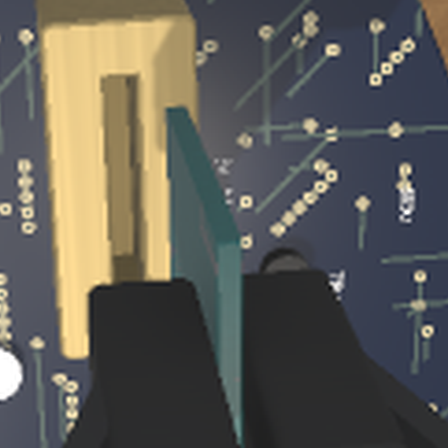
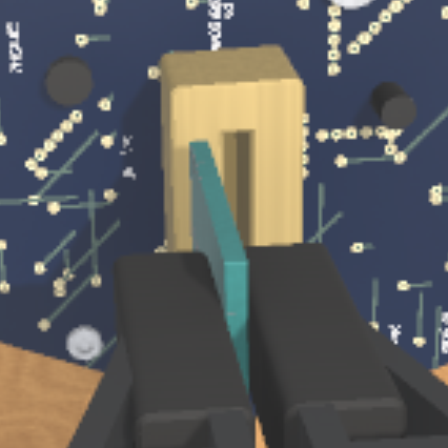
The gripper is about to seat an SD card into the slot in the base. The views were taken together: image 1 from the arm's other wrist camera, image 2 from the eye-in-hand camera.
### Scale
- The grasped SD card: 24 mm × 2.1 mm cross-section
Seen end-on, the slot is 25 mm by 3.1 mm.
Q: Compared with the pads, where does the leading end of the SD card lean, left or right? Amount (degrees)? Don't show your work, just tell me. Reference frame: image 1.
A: Left, 1°
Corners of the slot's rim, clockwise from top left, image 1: (105, 79), (136, 77), (145, 304), (116, 306)
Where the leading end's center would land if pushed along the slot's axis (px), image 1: (174, 205)
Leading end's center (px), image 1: (178, 218)
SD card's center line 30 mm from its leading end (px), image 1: (226, 365)
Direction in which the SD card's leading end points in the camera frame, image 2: [0.02, -0.40, 0.91]
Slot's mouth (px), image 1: (126, 195)
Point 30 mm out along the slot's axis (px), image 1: (158, 333)
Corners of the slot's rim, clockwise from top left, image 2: (224, 135), (251, 133), (252, 323), (227, 325)

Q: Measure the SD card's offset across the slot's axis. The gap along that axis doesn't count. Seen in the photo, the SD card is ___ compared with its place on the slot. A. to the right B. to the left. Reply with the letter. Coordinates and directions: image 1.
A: A
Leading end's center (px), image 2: (200, 236)
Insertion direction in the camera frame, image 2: [0.01, -0.41, 0.91]
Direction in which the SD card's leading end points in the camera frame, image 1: [-0.01, -0.42, 0.91]
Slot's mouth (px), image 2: (238, 232)
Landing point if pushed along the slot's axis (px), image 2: (197, 224)

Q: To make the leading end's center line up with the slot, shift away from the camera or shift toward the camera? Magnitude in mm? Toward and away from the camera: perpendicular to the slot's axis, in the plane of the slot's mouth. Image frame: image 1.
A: Toward, 2 mm

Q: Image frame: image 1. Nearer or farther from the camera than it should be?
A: farther

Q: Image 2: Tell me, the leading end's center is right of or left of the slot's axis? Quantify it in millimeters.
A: Left, 4 mm
